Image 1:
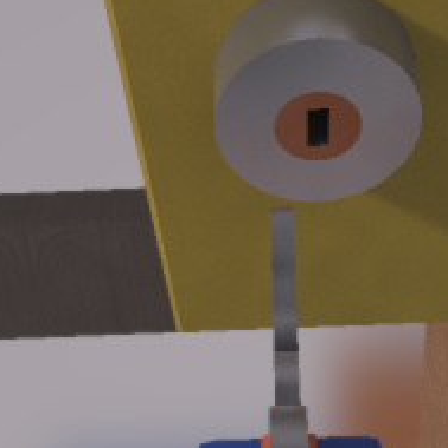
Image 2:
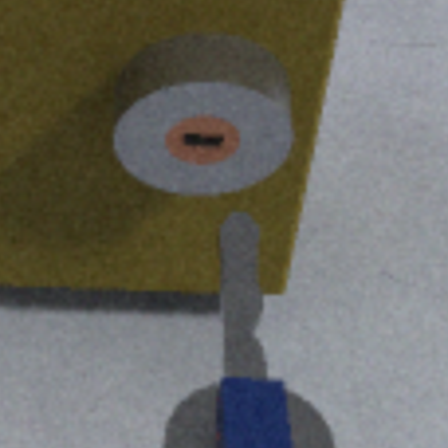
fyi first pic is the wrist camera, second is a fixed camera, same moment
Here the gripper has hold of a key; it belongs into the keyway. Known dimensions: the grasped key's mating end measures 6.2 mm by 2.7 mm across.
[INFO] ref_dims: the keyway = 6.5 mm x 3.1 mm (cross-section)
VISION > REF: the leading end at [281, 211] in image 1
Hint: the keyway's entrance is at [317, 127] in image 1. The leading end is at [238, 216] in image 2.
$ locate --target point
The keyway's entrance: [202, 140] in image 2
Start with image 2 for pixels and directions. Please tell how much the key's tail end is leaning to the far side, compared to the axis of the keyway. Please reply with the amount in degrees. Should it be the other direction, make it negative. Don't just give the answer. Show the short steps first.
If it were straight, the key would be seen about 52° from end-on
It's seen about 52° from end-on
Its tail end leans 52 - 52 = 0°
=> 0
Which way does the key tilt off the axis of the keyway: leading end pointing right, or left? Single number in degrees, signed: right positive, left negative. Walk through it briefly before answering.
Leading end at [238, 216]
20 mm back along its center line: [243, 323]
If it were straight, that would be at [243, 323]
The difference has a component of 0.0 px left
At about 6.82 px/mm, that's 0.0 / 6.82 = 0.0 mm
Its tail end leans asin(0.0 / 20) = 0° that way
=> 0
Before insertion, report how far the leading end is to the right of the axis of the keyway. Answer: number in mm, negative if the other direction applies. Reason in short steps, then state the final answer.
Leading end at [238, 216], keyway at [202, 140]
Gap along the axis ≈ 19.5 mm
Pushed straight in, it lands at [235, 120]
Its miss has a component of 33.1 px right
Scale that way ≈ 6.28 px/mm
Offset = 33.1 / 6.28 = 5.3 mm
=> +5.3
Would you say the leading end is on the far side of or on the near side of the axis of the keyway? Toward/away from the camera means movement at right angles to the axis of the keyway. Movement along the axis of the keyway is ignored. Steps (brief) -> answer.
Image 2: leading end at [238, 216], keyway at [202, 140]
Image 1: leading end at [281, 211], keyway at [317, 127]
Let g be the gap along the axis, d the offset away from image 2's camera, and s the offset to the right in image 2
s ≈ 5.3 mm
In image 2 it looks 12.0 mm out along the axis: 0.77 g + 0.64 d - 0.01 s = 12.0
In image 1 it looks -5.1 mm across the axis (right is positive): 1.0 d - 0.07 s = -5.1
Solving: g = 19.6 mm, d = -4.7 mm
=> near side
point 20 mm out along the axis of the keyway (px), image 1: [324, 238]
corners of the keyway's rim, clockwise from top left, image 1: [306, 109], [329, 108], [328, 144], [307, 145]
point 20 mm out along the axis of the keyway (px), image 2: [205, 238]
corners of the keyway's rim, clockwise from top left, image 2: [183, 133], [223, 135], [222, 147], [182, 145]
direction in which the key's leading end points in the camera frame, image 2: [0.07, -0.81, 0.59]
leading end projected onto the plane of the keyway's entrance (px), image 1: [278, 101]
